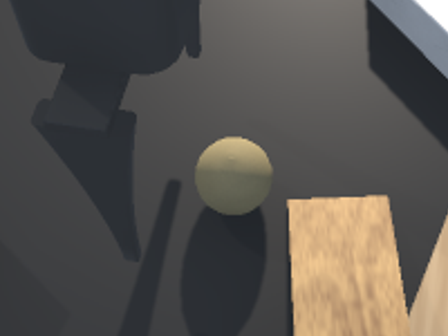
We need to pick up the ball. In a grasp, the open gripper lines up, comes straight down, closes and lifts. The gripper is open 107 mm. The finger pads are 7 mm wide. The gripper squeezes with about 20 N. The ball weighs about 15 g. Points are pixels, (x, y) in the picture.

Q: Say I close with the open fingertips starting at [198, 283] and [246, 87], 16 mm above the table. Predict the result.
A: It's held firmly, and lifts cleanly.
